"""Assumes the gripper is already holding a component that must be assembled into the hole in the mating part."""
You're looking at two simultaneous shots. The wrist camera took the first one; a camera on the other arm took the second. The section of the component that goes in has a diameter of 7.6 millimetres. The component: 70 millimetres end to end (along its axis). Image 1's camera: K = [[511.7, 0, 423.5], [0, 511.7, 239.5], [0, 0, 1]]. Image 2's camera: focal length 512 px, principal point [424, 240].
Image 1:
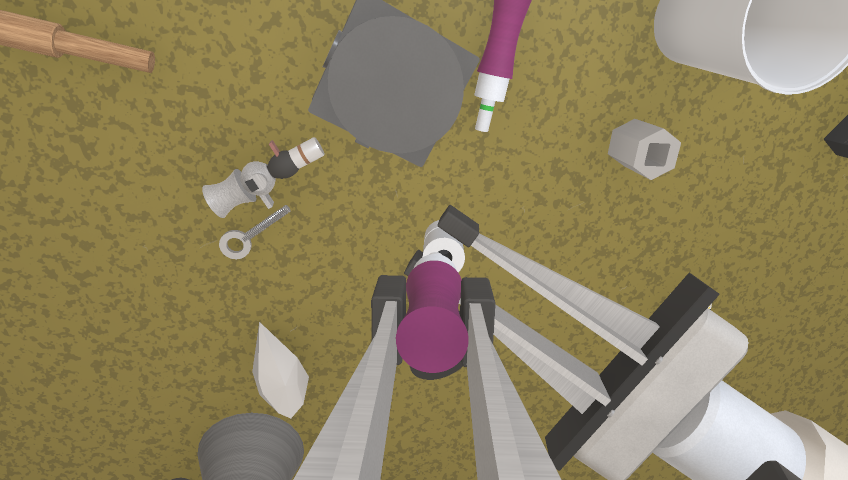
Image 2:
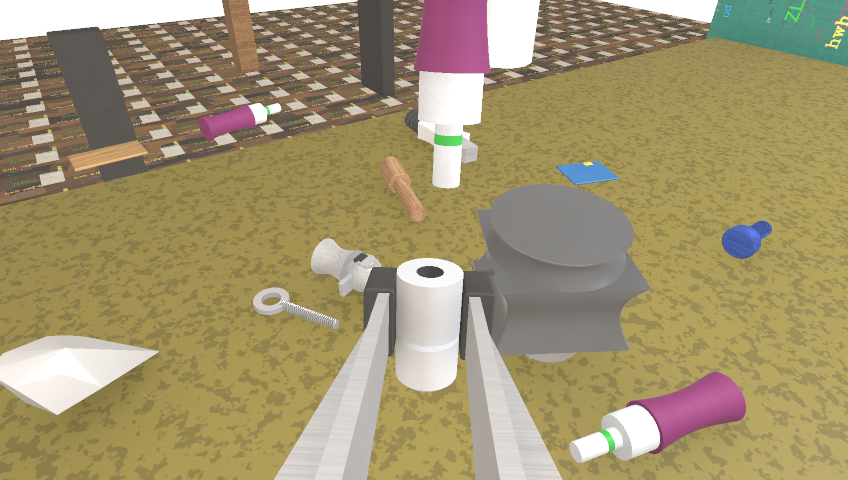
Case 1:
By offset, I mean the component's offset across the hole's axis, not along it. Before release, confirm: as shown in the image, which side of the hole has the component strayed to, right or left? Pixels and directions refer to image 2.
Right
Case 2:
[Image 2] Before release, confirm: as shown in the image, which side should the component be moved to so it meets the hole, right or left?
Left
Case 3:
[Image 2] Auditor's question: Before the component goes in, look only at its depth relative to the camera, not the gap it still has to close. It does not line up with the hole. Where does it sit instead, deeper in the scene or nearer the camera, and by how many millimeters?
Deeper in the scene, 6.8 mm
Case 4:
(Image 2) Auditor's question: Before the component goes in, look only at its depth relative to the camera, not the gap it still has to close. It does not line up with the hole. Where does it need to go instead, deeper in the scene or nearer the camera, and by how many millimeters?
Nearer the camera, 6.8 mm
